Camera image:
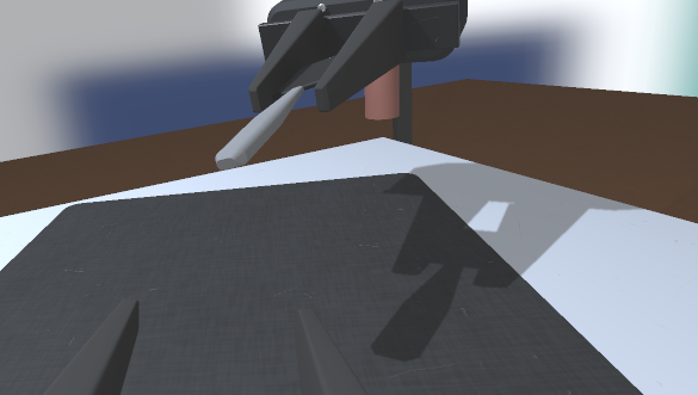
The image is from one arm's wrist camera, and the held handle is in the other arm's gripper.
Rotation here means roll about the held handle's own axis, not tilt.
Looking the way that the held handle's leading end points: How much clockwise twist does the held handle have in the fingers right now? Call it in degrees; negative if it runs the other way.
+15
